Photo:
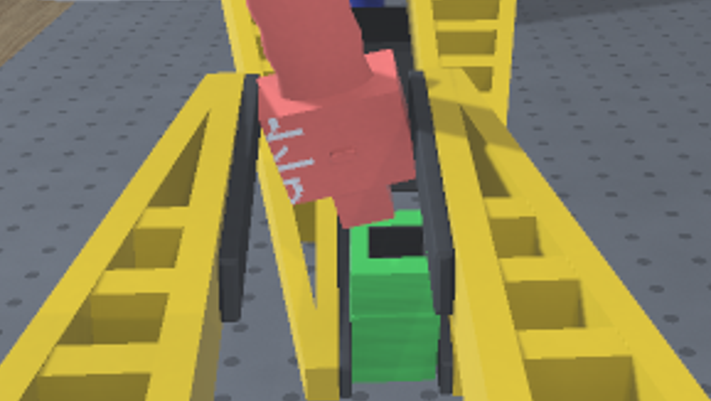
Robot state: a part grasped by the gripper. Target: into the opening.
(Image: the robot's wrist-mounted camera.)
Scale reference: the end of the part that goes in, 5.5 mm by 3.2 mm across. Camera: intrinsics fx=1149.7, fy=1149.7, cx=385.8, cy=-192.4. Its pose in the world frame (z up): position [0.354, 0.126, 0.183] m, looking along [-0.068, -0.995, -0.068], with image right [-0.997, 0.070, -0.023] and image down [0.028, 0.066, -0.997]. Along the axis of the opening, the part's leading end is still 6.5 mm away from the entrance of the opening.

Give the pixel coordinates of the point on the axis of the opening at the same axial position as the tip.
[398, 206]
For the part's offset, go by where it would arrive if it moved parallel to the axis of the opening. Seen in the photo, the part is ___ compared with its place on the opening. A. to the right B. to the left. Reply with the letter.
B
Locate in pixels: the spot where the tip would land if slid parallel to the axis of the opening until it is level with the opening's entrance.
[367, 246]
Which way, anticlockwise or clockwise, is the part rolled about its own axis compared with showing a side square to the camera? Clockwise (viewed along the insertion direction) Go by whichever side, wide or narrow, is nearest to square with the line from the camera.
clockwise
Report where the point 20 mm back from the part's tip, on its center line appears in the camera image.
[327, 88]
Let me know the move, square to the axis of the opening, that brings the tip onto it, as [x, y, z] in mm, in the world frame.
[-3.2, -0.3, 0.2]
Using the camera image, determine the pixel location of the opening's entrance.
[396, 241]
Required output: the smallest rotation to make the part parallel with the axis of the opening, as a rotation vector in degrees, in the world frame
[-2, -10, 6]
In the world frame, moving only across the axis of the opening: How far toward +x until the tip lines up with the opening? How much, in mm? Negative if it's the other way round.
-3.2
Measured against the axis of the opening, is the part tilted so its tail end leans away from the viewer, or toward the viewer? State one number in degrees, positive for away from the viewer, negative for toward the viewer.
0
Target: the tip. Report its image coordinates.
[368, 211]
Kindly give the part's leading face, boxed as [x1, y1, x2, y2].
[340, 192, 395, 229]
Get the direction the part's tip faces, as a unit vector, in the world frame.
[-0.20, -0.52, -0.83]
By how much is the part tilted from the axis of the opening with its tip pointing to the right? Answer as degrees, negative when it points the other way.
12
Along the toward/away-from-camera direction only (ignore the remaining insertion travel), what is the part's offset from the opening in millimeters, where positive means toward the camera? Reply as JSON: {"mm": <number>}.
{"mm": 0.7}
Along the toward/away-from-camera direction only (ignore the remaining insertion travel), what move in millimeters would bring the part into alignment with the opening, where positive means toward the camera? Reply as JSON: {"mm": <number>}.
{"mm": -0.7}
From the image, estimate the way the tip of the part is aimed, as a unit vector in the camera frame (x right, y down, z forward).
[0.18, 0.79, 0.59]
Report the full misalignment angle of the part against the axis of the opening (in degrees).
12
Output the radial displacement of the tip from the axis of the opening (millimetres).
3.2
